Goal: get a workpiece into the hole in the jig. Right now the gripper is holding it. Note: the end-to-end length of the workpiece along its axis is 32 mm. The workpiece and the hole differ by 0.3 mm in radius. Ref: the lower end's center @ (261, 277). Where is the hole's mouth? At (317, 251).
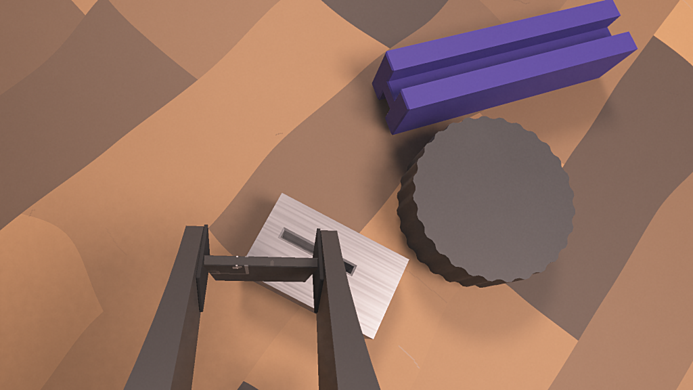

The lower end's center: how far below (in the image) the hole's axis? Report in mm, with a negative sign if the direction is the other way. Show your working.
Lower end at (261, 277), hole at (317, 251)
Gap along the axis ≈ 13.9 mm
Pushed straight in, it lands at (260, 282)
Its miss has a component of 32.0 px toward the bottom of the picture
Scale that way ≈ 3.3 px/mm
Offset = 32.0 / 3.3 = 9.7 mm
Final answer: 9.7
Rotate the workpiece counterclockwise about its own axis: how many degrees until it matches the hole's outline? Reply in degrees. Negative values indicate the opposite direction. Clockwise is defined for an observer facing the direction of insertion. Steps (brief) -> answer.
Across its lower end, its midline runs from (215, 276) to (305, 278)
Matched to the hole, that would run from (221, 257) to (300, 297)
So it's rolled about 26° counterclockwise
Final answer: -26
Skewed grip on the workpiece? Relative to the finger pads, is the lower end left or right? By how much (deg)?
0°
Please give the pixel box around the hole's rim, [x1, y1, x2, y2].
[280, 229, 354, 273]
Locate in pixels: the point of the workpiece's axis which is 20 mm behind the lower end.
(261, 268)
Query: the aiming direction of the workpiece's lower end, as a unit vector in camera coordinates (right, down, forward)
[-0.16, 0.26, 0.95]
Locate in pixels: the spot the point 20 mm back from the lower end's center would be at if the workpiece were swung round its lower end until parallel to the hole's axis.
(261, 268)
